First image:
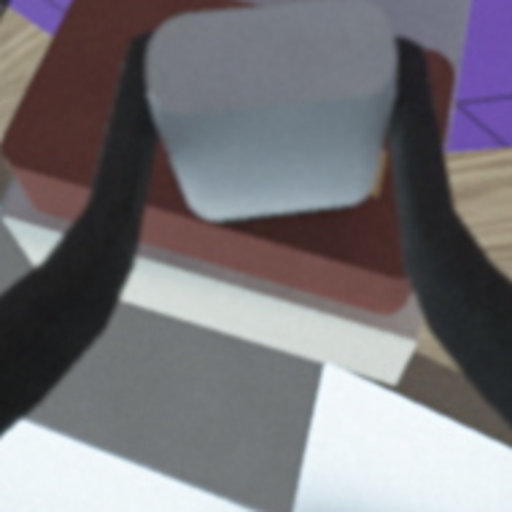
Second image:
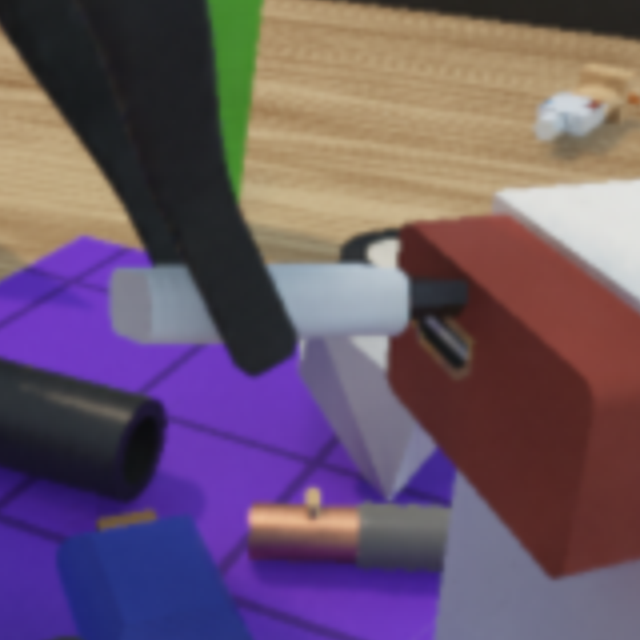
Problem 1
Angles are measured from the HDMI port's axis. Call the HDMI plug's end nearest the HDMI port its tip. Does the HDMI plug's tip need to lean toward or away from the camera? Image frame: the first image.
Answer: It needs to lean toward the camera.
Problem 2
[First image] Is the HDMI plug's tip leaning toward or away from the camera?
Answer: It's leaning away from the camera.
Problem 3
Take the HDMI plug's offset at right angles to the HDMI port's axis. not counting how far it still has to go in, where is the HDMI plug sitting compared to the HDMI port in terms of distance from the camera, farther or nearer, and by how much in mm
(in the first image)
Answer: nearer, 6.1 mm
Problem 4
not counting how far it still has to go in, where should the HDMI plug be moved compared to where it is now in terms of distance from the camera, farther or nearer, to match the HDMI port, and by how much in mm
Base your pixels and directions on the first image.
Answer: farther, 6.1 mm
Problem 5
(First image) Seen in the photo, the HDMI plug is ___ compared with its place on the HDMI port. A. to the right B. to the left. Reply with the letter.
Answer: B
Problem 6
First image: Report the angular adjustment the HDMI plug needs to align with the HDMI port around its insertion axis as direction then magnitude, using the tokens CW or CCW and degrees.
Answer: CW 21
